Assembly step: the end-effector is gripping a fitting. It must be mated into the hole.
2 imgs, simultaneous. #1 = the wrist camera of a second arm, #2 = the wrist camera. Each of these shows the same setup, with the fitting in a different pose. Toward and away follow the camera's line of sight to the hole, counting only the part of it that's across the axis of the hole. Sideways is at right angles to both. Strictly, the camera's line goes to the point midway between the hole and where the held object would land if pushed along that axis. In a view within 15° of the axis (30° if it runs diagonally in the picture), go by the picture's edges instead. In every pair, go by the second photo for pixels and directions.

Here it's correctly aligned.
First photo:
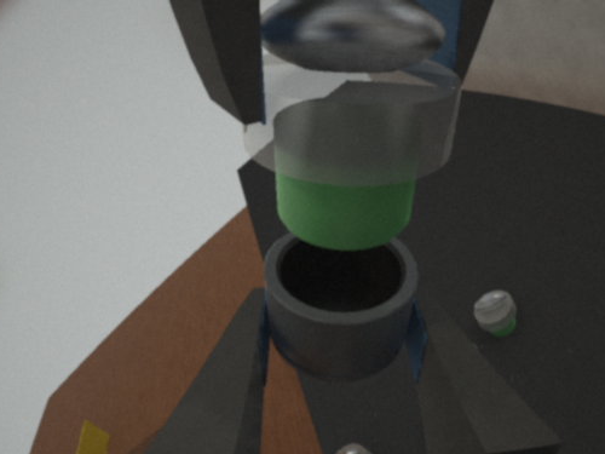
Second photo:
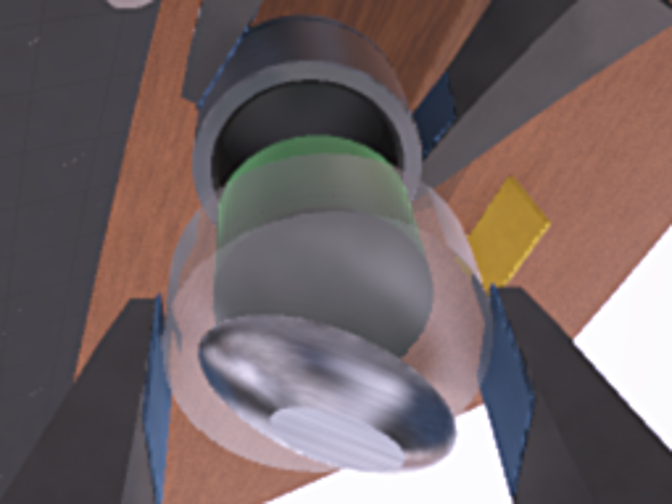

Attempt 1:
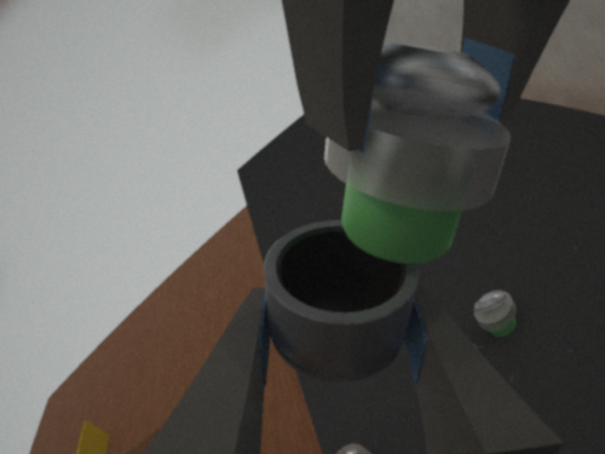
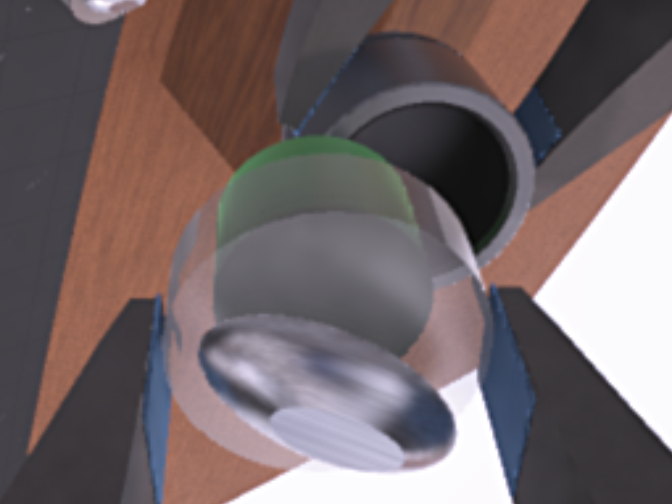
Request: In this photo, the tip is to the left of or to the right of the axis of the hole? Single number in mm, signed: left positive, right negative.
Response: +16

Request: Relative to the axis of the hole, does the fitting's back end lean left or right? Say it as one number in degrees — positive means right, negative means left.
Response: -5
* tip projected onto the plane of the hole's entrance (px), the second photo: [310, 207]
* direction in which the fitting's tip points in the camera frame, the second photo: [0.00, -0.57, 0.82]

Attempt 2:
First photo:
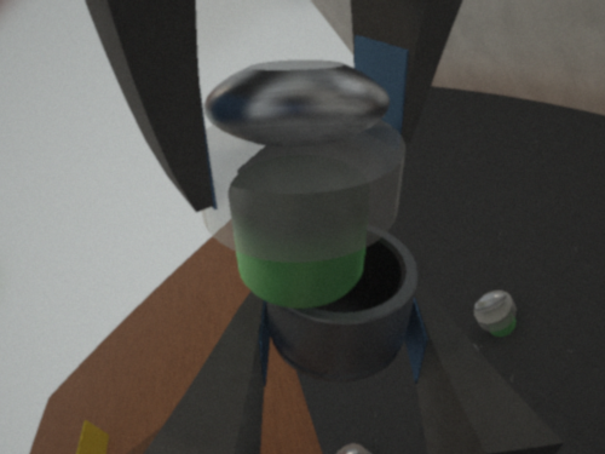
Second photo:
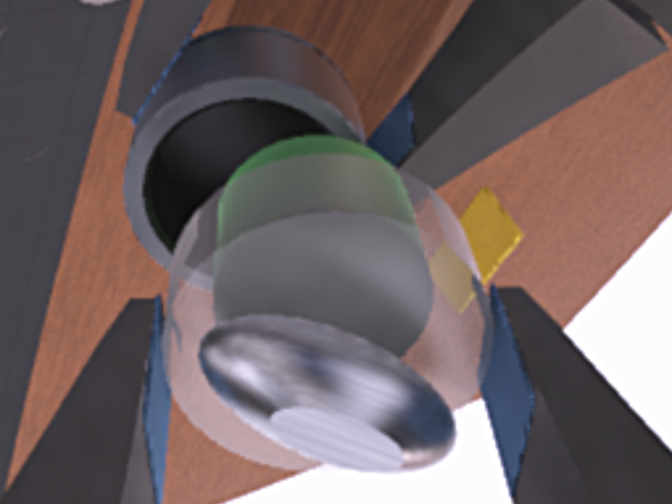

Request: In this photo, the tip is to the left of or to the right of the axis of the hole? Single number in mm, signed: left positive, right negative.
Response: -9

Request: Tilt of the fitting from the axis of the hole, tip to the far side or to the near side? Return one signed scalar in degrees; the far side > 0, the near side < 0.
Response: 0

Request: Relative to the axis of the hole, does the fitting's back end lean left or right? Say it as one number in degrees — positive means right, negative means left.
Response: 0
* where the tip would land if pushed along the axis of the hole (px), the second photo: [313, 210]
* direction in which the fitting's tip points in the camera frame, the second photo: [0.00, -0.57, 0.82]

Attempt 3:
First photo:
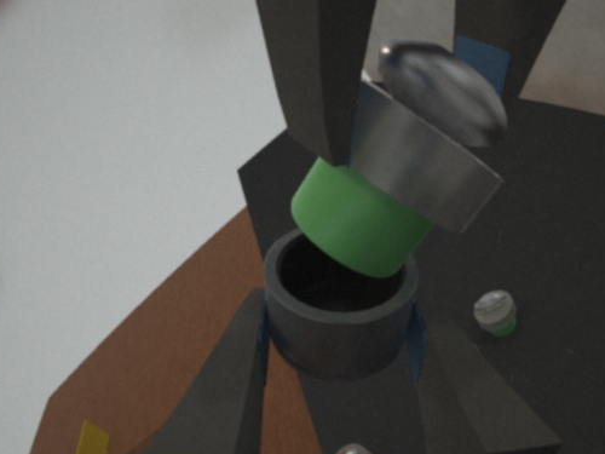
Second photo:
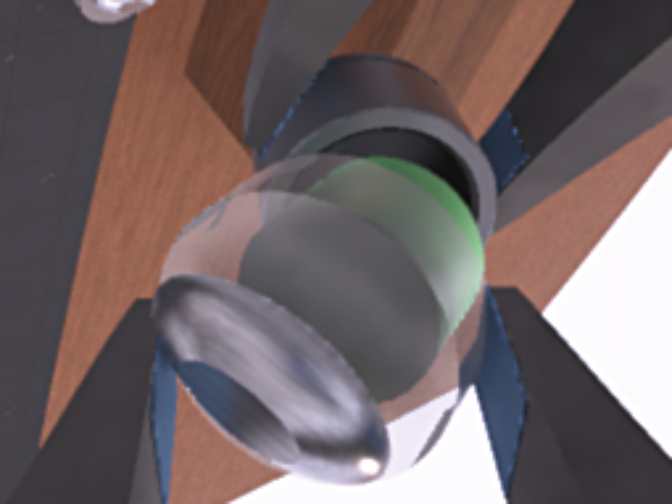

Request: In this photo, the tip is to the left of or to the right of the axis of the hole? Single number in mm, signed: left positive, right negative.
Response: 0

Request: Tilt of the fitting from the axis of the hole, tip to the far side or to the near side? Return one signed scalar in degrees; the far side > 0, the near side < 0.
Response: +19

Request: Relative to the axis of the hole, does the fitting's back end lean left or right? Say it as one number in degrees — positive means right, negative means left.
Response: -28
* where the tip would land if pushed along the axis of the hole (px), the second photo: [382, 216]
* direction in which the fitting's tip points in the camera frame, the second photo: [0.48, -0.41, 0.78]

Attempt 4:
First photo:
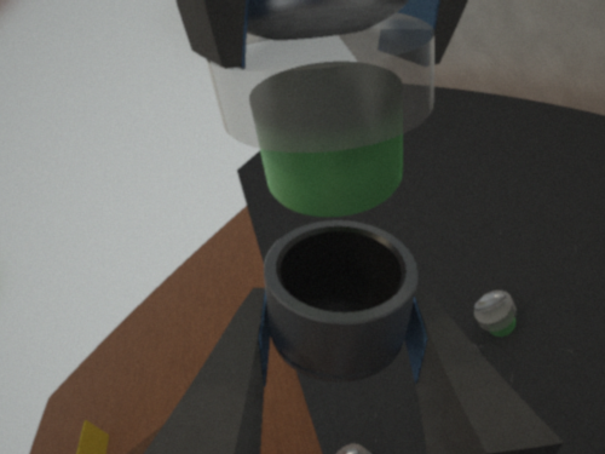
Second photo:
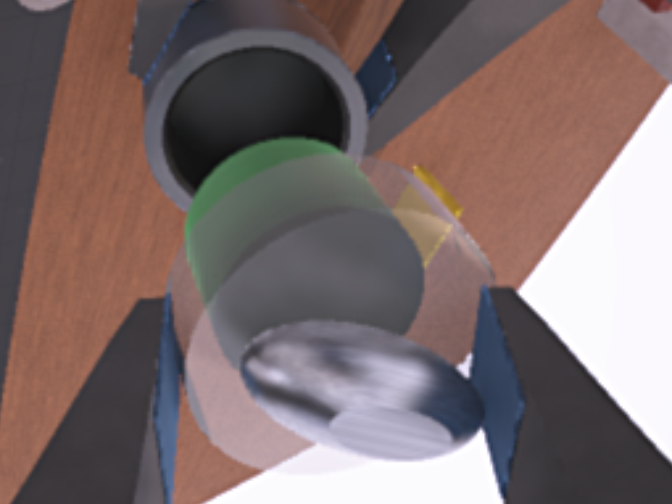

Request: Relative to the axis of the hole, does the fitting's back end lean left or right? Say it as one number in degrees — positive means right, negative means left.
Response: +8
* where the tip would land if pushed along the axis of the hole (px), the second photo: [259, 154]
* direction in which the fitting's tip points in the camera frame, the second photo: [-0.25, -0.54, 0.80]

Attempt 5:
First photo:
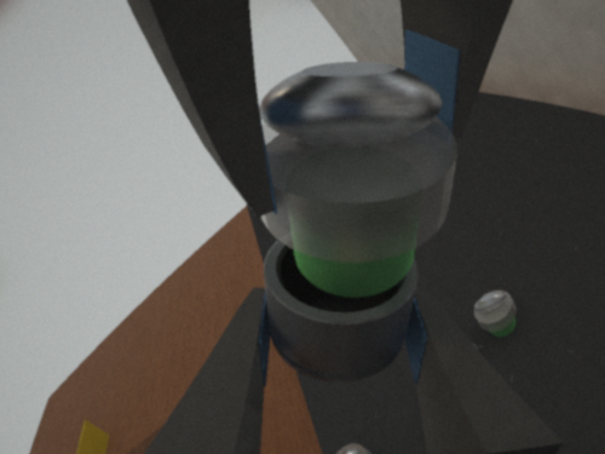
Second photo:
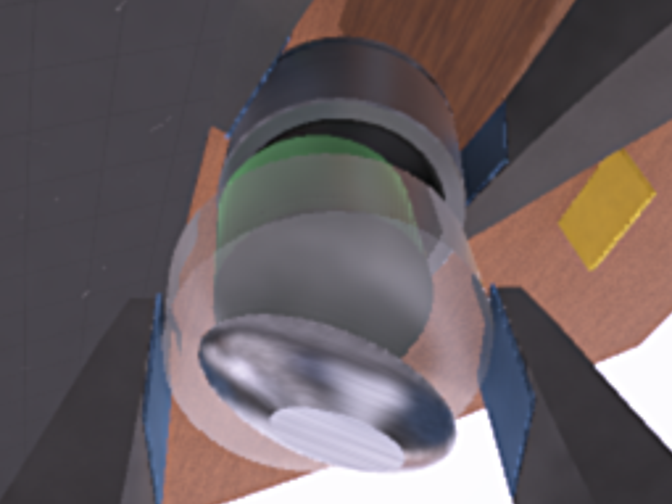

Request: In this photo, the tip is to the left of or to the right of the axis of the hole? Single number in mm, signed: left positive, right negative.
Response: +4

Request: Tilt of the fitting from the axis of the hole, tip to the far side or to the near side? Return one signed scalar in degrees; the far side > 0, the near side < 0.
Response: +3

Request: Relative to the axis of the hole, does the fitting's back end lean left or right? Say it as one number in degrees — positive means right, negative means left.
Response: +7
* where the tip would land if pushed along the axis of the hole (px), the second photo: [314, 211]
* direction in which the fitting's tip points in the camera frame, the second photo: [0.00, -0.57, 0.82]
